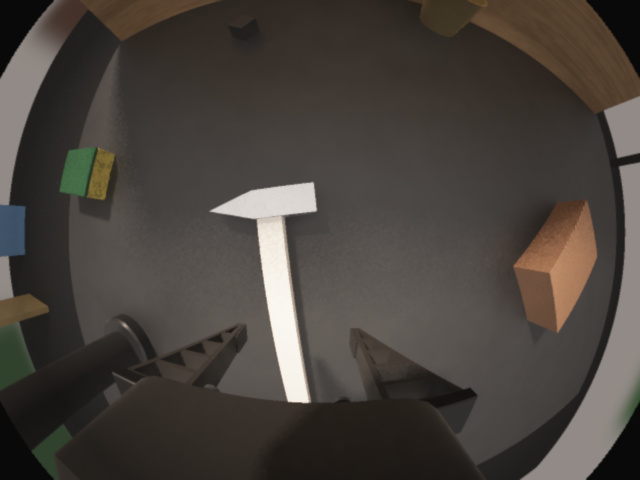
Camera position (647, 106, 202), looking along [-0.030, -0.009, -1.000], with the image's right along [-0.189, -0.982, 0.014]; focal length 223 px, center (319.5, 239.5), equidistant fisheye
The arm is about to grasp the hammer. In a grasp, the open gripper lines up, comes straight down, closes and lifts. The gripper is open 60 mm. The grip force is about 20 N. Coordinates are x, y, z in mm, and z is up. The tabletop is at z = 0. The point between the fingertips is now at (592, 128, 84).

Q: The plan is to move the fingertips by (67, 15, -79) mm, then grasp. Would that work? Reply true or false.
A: true

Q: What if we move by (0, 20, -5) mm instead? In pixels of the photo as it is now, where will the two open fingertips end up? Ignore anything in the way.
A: (221, 331) and (315, 338)

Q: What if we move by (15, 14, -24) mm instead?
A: (234, 300) and (320, 305)

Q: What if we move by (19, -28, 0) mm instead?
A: (284, 294) and (391, 294)
